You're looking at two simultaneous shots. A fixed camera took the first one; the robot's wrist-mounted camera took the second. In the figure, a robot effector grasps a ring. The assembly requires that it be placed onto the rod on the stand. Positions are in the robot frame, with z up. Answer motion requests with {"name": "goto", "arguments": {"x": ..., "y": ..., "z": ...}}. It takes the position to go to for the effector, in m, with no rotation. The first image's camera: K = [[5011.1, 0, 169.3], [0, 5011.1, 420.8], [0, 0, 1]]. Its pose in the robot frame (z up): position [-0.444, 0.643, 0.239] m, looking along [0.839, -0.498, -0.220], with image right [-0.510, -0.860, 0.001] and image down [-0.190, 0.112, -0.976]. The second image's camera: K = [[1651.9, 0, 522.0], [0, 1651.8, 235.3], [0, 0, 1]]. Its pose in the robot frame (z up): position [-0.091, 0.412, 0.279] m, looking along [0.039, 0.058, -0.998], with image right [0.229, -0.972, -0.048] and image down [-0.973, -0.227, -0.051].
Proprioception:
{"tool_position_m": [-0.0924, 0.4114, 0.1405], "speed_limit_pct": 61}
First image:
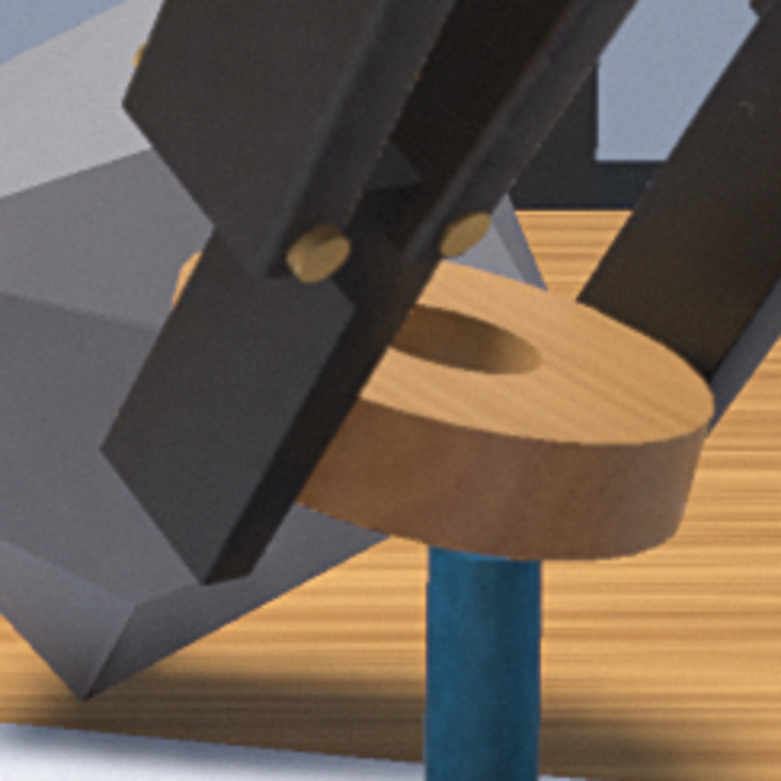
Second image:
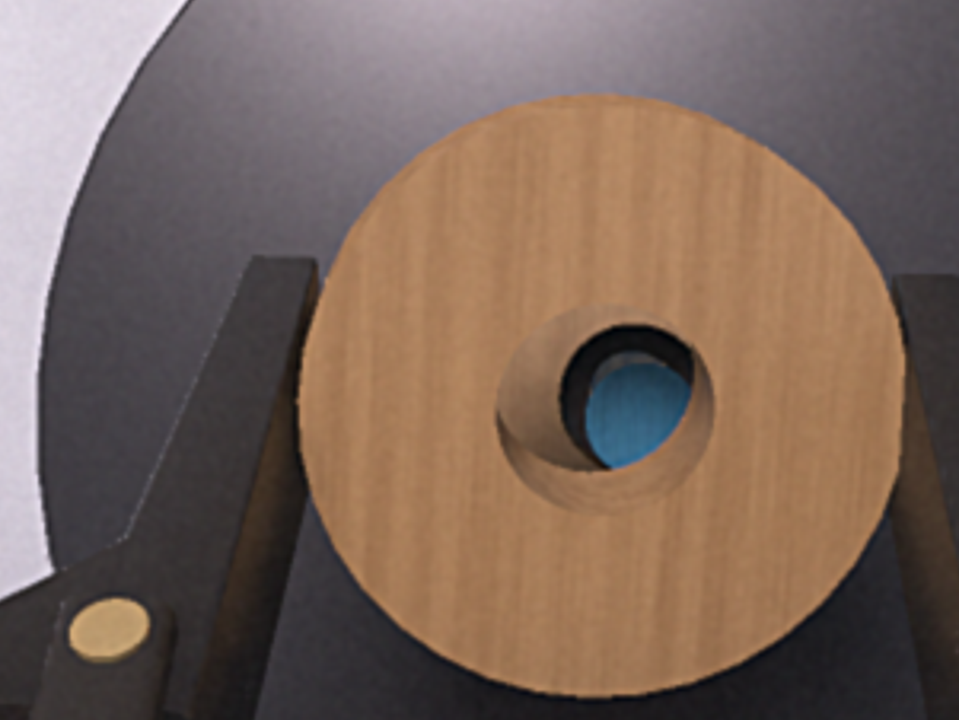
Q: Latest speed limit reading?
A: 61%
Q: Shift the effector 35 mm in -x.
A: {"name": "goto", "arguments": {"x": -0.1274, "y": 0.4114, "z": 0.1405}}
